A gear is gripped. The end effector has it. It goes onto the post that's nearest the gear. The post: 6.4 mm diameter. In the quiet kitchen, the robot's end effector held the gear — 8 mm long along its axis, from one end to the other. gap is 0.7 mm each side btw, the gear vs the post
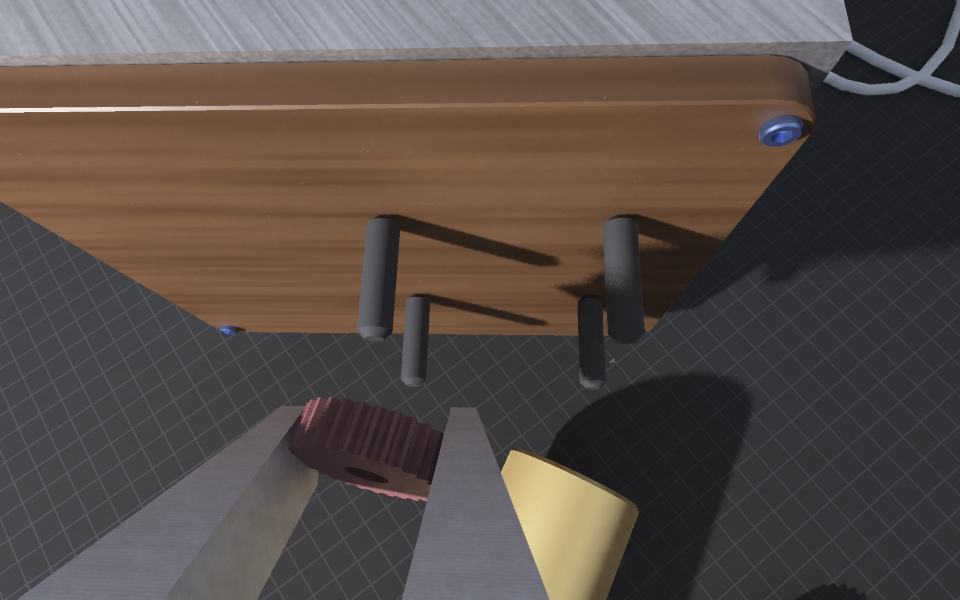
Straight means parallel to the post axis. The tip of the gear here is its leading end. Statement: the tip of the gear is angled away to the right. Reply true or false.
true
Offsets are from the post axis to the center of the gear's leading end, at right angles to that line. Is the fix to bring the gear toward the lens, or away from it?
Toward the lens, 2 mm.
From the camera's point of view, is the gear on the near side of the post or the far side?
The far side.
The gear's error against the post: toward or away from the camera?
Away
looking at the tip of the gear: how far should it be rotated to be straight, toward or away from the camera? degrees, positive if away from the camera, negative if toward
-9°
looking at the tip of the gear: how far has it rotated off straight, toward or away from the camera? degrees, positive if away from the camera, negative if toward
+9°
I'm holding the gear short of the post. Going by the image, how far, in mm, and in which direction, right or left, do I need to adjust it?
3 mm, left
